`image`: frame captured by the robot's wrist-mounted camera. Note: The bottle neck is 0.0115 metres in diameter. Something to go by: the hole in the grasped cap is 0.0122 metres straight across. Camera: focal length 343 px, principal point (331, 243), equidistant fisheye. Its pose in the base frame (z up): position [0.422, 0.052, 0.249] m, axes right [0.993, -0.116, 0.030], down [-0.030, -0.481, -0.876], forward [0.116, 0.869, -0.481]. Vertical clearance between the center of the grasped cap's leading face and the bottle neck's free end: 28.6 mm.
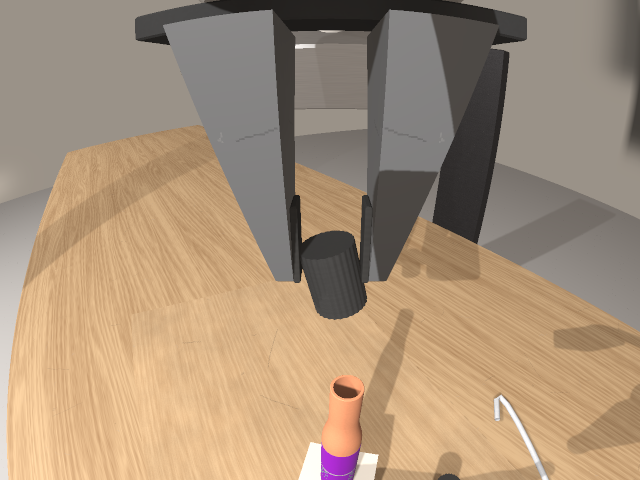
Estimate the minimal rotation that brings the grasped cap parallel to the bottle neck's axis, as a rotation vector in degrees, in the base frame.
[3, 14, 0]
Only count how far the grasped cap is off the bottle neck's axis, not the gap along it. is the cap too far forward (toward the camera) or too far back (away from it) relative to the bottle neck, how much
too far back, 10 mm
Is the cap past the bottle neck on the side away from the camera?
Yes
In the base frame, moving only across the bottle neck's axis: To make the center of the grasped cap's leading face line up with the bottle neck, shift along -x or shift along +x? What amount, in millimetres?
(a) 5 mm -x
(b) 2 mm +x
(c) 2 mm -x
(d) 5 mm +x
b
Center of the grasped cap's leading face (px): (341, 302)
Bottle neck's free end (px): (347, 387)
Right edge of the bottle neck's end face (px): (364, 388)
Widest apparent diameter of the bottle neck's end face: 35 px
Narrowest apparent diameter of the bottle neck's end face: 27 px
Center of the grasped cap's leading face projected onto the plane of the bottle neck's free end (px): (337, 364)
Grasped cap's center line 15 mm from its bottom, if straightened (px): (343, 259)
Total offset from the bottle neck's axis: 11 mm
